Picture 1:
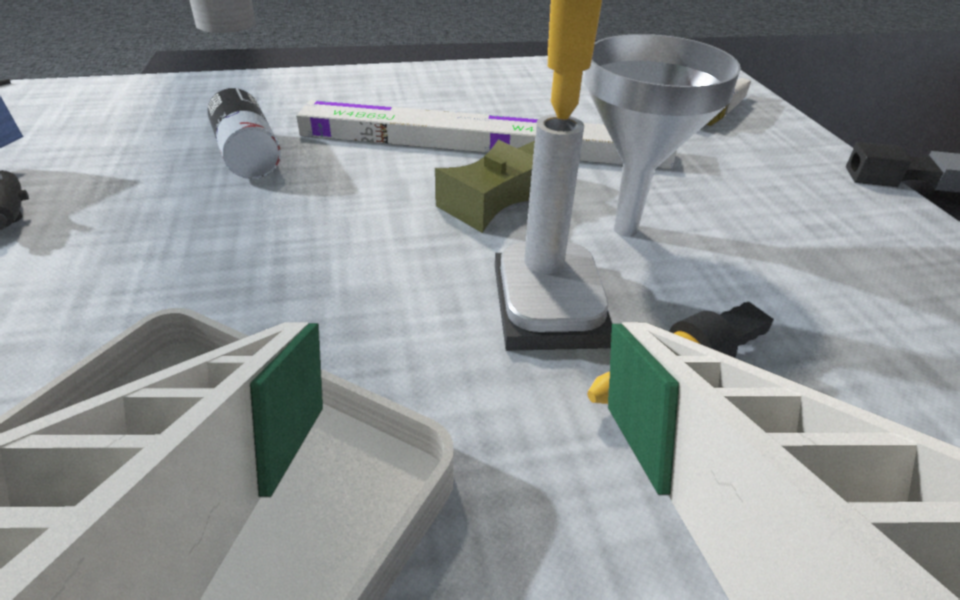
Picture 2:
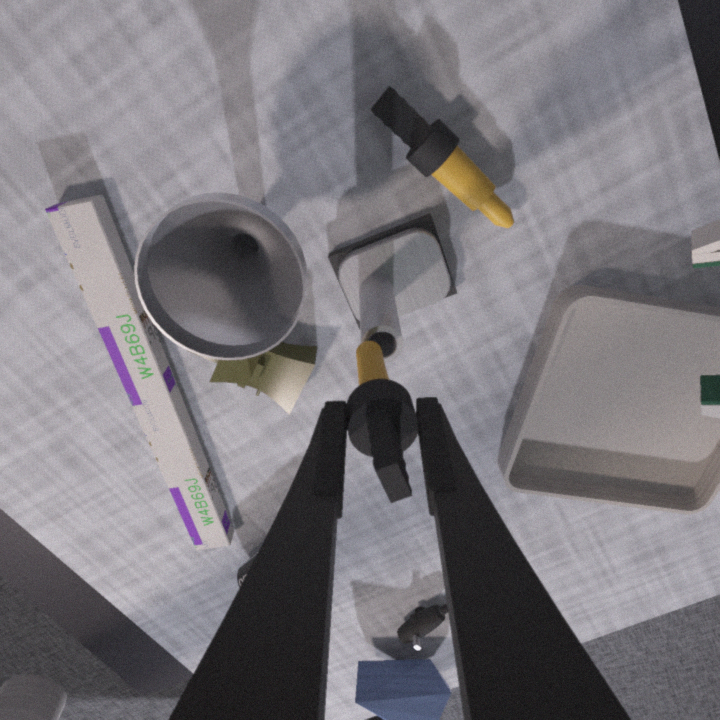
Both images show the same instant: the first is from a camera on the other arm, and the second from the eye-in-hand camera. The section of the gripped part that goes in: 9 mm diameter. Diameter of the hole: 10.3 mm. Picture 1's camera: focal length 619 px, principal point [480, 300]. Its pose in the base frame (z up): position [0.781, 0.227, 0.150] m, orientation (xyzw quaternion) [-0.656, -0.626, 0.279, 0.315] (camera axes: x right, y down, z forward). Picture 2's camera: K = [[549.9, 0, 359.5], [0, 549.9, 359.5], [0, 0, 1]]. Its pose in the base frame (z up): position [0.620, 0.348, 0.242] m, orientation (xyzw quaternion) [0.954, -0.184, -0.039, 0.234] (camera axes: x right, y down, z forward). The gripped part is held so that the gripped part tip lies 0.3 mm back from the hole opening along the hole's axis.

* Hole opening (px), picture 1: [560, 124]
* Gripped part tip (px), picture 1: [562, 116]
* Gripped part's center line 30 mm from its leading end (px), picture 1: [574, 20]
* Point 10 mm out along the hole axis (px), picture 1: [564, 93]
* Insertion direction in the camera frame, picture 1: [-0.03, 0.76, 0.65]
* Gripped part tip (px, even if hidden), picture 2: [367, 346]
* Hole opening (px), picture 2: [382, 344]
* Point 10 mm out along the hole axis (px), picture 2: [383, 357]
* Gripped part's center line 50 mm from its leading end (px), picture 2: [382, 425]
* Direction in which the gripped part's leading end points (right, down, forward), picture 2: [-0.07, -0.45, 0.89]
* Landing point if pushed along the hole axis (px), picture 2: [367, 346]
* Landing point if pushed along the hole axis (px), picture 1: [562, 117]
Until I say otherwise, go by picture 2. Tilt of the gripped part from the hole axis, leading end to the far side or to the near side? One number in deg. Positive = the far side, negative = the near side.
+0.1
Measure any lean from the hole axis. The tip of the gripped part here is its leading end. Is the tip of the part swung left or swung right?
It's swung left.
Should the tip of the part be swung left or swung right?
It should be swung right.
